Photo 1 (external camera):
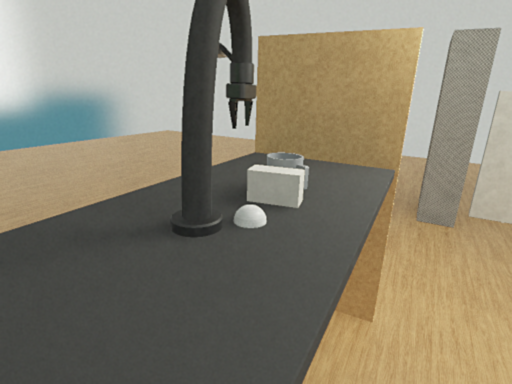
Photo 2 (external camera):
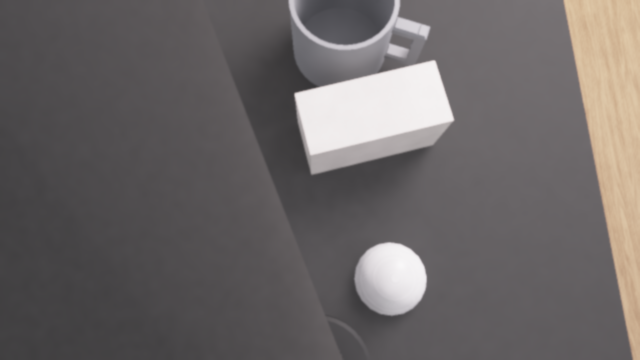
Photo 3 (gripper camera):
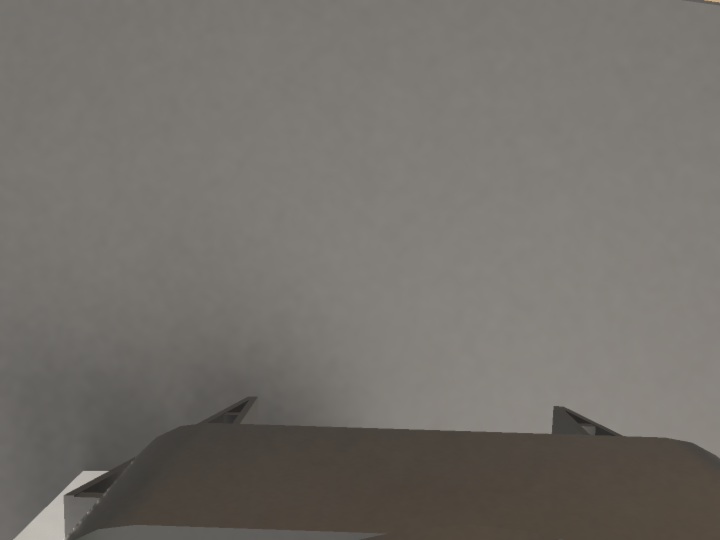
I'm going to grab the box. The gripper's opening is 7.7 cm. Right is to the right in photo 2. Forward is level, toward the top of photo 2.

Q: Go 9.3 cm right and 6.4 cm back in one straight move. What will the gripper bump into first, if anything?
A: Nothing
